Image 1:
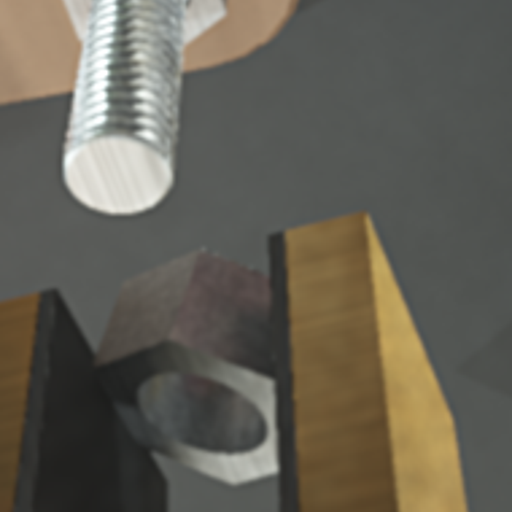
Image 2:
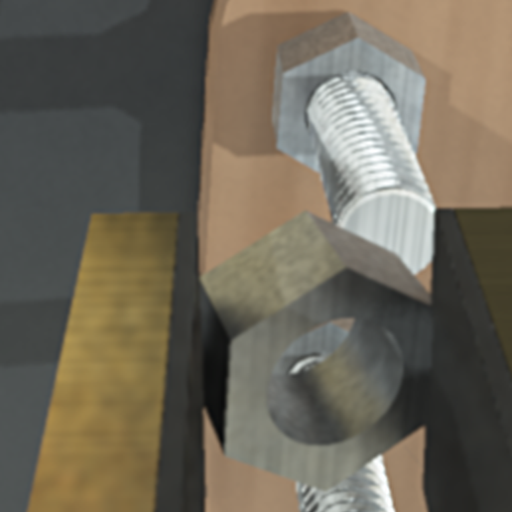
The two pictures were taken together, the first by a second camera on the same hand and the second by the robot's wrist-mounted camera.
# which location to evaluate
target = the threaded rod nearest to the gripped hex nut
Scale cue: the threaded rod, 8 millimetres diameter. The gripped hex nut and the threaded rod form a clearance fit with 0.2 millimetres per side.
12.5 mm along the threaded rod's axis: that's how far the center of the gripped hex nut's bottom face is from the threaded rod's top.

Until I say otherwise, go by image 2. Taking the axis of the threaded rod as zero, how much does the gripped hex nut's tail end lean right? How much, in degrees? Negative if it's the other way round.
14.4

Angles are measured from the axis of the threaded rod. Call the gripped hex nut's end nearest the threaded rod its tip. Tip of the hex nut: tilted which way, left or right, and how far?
14.4° to the left

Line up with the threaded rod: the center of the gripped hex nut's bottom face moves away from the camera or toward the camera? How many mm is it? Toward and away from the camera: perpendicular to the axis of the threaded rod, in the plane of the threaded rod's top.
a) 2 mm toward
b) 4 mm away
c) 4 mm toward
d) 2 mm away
b

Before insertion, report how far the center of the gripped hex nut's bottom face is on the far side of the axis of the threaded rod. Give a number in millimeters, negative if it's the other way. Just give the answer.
-4

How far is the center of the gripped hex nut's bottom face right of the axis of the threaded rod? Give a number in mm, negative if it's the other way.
-7

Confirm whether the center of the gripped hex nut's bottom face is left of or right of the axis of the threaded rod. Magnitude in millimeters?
7 mm left

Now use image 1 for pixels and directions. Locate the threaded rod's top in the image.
[117, 177]

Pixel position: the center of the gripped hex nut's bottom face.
[231, 320]

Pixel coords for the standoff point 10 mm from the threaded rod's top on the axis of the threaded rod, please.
[103, 288]

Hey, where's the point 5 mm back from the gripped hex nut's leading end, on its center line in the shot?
[210, 388]

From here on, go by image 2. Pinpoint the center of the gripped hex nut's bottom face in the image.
[295, 315]

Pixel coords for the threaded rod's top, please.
[390, 237]

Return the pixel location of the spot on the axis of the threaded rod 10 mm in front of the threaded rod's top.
[416, 320]

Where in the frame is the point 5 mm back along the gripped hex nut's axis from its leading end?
[324, 363]

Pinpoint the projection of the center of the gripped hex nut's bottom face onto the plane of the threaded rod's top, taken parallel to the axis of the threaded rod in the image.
[278, 211]

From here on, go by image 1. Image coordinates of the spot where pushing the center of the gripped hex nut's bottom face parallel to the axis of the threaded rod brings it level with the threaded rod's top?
[237, 177]

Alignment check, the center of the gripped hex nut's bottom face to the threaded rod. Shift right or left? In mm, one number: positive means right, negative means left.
-9

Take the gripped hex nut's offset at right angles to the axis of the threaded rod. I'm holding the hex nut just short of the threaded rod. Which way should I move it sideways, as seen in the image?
Left.

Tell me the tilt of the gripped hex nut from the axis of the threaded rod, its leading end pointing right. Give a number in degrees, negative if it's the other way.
13.0

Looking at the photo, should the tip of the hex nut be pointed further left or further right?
It should be pointed further left.
